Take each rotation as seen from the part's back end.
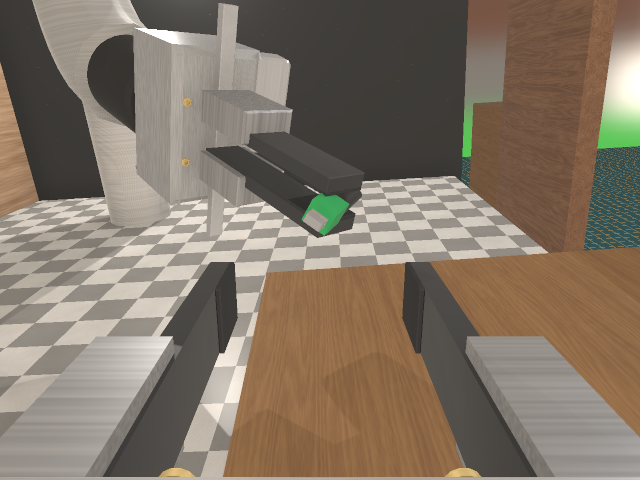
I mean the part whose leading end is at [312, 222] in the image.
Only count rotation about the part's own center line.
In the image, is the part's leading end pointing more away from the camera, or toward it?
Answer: toward
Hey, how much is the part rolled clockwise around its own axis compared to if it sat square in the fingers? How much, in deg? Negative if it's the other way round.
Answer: -18
